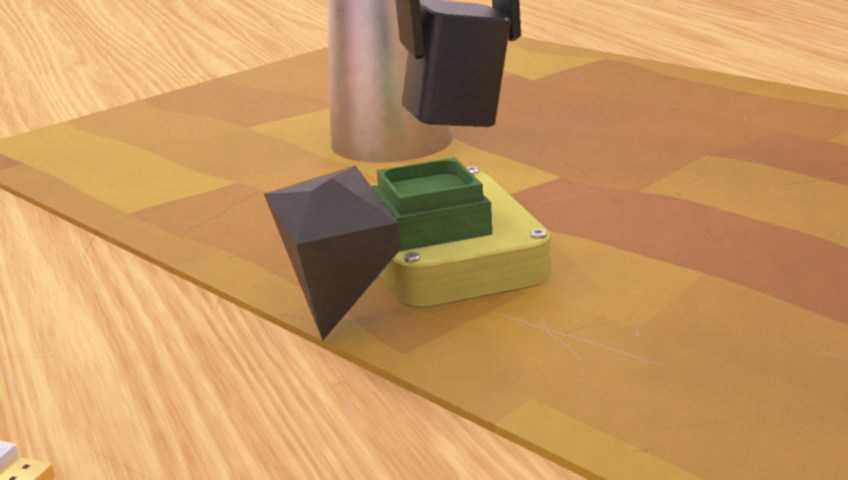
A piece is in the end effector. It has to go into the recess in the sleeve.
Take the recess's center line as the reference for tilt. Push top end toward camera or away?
toward
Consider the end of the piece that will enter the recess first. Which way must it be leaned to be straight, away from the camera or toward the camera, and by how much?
Away from the camera, 4°
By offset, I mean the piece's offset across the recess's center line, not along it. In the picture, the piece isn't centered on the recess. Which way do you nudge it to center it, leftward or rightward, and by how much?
Leftward, 7 mm
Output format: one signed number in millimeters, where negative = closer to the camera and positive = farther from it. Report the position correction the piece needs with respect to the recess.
21
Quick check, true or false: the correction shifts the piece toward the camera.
False
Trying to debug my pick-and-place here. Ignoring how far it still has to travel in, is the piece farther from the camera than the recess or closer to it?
Closer
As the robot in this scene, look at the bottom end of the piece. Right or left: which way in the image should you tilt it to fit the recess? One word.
right
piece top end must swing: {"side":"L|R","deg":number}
{"side":"L","deg":11}
